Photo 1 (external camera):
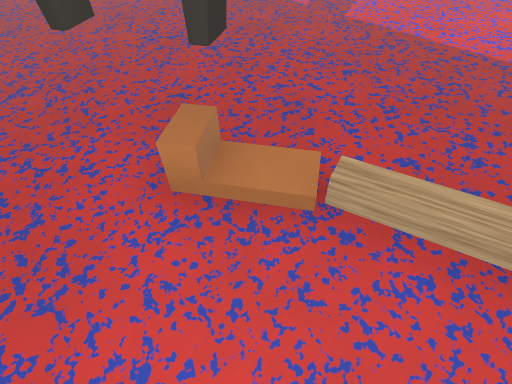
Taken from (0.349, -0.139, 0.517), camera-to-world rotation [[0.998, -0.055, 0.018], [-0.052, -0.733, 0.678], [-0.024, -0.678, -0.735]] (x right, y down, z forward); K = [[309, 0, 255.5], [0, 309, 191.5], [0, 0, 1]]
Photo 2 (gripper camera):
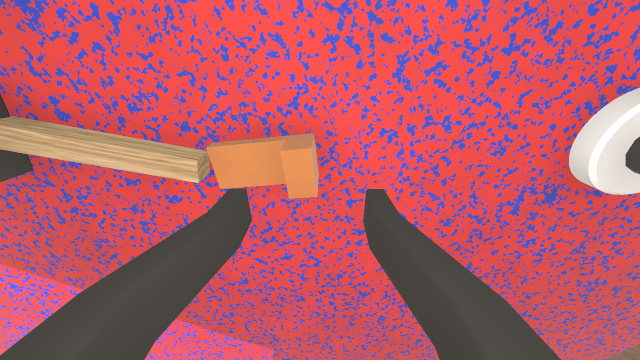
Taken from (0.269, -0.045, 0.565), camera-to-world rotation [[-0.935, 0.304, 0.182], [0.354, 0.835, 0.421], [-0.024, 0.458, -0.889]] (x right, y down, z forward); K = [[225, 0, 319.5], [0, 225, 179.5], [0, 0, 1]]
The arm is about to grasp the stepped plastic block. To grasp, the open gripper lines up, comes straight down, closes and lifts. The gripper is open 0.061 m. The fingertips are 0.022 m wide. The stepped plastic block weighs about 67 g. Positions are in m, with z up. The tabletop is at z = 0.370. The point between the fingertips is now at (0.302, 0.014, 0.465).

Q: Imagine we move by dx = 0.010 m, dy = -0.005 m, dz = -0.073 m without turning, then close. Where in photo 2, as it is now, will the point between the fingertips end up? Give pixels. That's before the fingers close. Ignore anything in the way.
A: (300, 155)

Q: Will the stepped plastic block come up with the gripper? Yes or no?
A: Yes

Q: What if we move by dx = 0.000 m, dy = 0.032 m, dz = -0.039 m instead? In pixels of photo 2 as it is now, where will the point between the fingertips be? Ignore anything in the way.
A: (326, 210)

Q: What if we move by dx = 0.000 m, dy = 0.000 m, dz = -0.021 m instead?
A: (309, 187)

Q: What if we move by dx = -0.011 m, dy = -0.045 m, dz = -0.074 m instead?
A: (305, 97)

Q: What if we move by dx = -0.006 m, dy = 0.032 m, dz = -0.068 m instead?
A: (332, 189)
